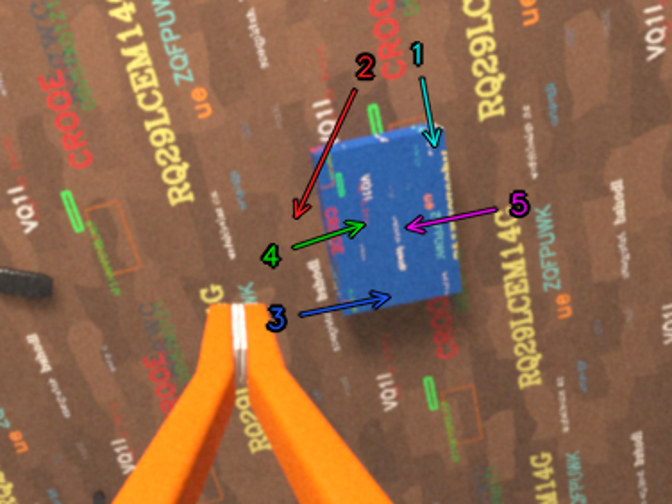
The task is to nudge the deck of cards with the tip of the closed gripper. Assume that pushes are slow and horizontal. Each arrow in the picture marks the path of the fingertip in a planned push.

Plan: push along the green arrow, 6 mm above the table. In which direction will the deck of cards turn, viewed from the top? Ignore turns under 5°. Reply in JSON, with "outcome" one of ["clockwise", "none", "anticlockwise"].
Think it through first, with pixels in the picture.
The push goes from [294, 247] to [362, 224].
In the picture, it goes mostly right.
The center of mass is at [386, 220].
The push's line passes through the center of mass.
Pushing right, through the center of mass, slides it with almost no turn.
Answer: {"outcome": "none"}
